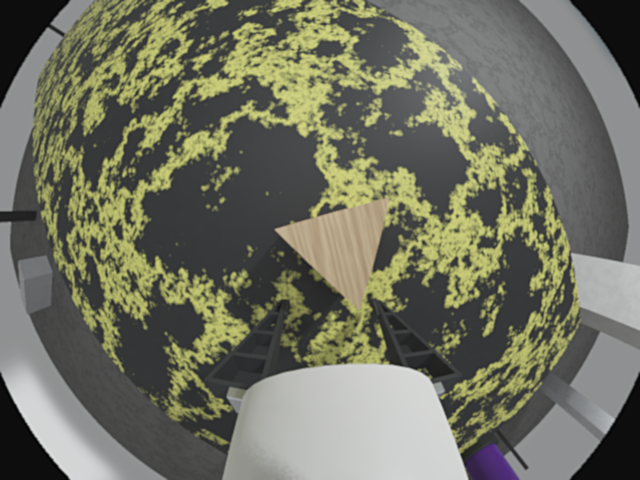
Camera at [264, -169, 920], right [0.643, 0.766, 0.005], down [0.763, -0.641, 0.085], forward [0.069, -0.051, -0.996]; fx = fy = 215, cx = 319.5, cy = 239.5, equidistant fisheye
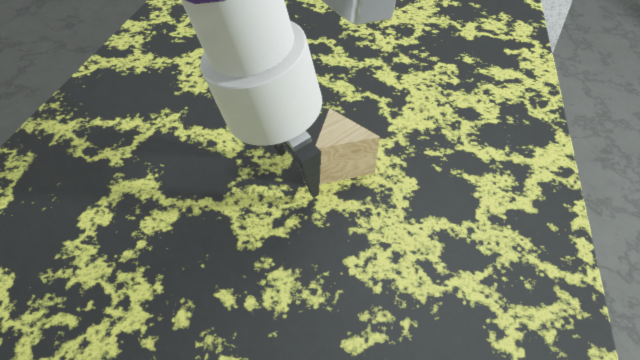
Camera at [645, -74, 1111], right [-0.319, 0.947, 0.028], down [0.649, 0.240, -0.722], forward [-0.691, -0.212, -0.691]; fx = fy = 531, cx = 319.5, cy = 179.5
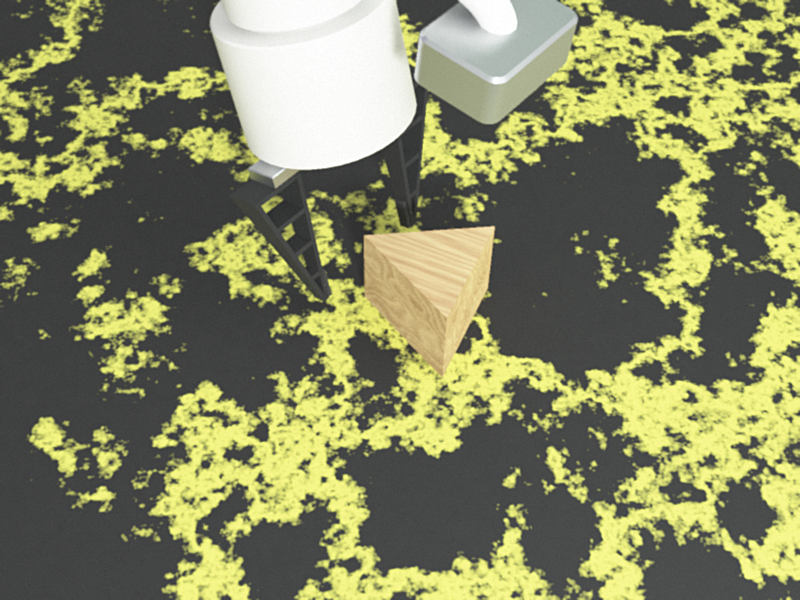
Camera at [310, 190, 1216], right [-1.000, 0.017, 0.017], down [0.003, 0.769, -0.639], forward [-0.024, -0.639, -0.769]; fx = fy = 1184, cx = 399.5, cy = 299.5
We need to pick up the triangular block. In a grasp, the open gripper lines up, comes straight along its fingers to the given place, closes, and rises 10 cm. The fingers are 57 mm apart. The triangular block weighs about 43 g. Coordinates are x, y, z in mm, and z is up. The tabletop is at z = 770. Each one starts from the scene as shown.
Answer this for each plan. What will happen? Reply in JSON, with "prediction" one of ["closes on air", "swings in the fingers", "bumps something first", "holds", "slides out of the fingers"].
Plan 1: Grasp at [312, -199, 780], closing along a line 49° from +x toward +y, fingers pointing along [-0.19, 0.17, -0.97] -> {"prediction": "closes on air"}
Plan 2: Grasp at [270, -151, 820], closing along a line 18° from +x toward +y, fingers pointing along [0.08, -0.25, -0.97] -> {"prediction": "closes on air"}
